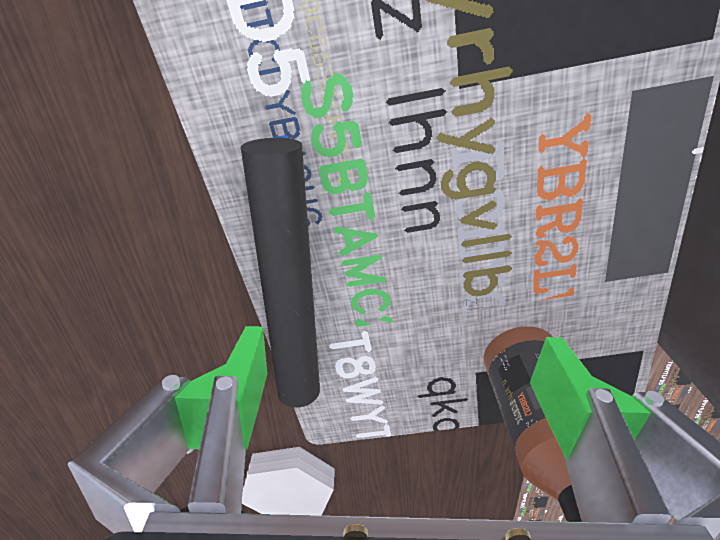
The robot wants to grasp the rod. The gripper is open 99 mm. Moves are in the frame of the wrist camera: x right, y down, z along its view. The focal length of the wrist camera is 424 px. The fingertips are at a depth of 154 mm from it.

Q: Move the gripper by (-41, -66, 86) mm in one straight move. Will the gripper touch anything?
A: No

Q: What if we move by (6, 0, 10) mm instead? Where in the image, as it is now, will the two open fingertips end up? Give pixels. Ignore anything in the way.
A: (287, 346) and (543, 355)

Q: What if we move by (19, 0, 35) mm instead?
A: (326, 336) and (547, 344)
